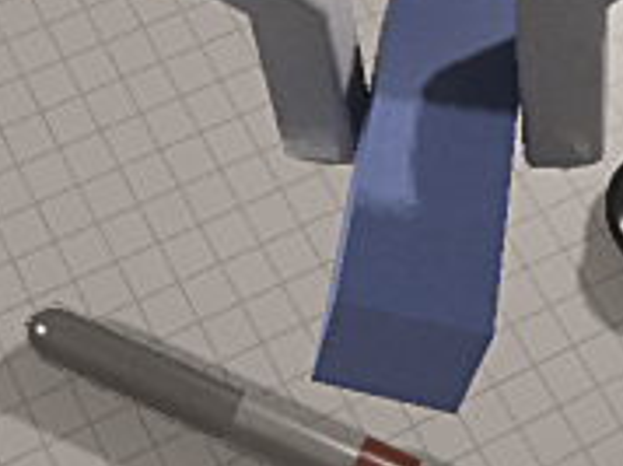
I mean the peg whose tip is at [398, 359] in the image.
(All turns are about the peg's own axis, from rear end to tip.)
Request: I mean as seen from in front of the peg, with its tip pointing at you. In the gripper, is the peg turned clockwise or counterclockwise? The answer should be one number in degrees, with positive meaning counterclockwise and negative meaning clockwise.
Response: -18
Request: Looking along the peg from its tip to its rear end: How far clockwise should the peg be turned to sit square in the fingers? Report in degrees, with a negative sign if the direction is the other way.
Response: -18
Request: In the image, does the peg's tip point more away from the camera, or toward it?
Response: toward
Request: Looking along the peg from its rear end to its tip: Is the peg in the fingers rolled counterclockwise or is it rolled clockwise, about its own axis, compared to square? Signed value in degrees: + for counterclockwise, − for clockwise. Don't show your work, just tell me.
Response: 18
